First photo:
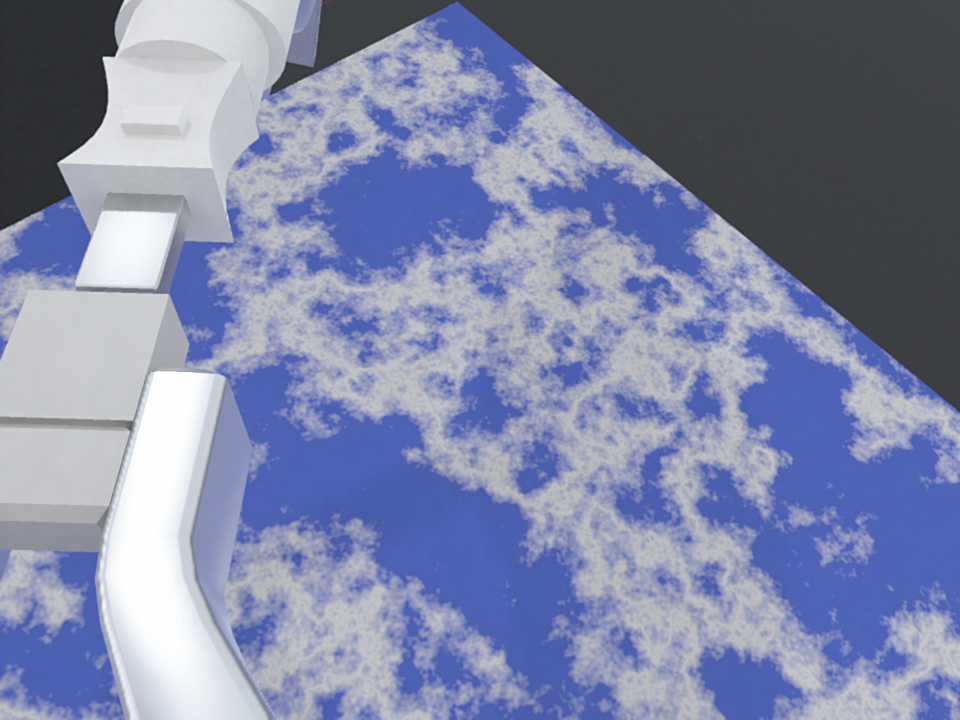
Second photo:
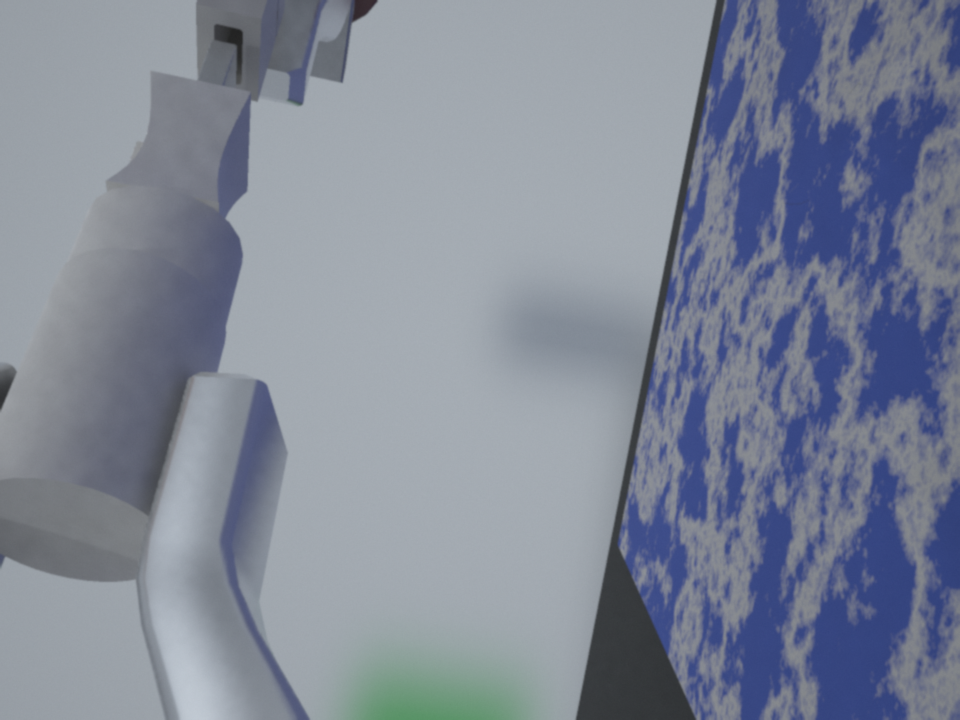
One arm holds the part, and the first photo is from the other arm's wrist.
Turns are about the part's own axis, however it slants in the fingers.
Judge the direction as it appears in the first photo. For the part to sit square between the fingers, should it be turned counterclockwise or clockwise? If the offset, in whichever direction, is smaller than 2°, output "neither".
clockwise
